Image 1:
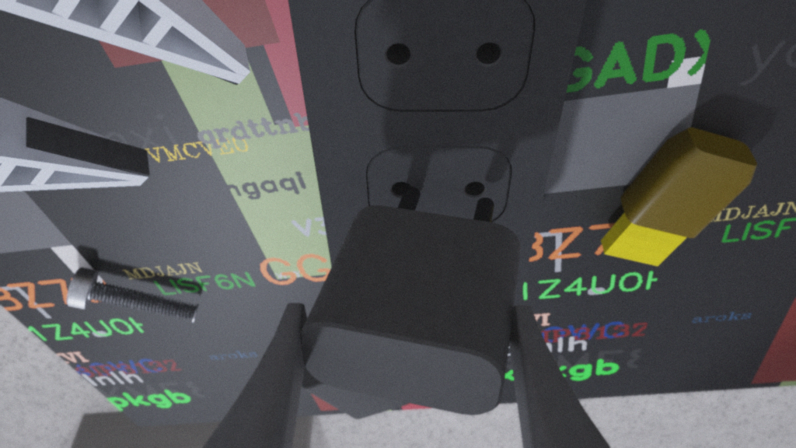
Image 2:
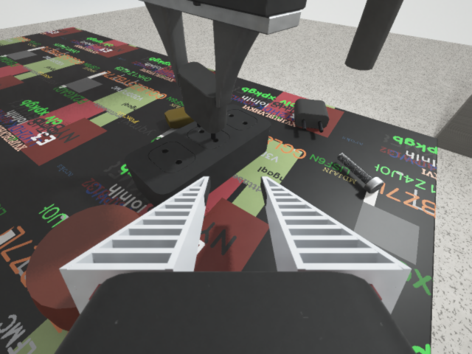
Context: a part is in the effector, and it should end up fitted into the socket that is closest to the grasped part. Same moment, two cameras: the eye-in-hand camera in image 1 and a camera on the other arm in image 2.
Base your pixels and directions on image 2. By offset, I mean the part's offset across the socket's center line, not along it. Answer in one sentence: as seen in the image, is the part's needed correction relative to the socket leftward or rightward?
Its needed correction is rightward.
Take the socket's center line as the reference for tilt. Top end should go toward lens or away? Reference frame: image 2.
away
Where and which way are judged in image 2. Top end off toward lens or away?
toward
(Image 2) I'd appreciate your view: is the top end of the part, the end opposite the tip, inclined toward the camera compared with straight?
Yes
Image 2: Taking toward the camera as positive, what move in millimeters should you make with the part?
2.3 mm
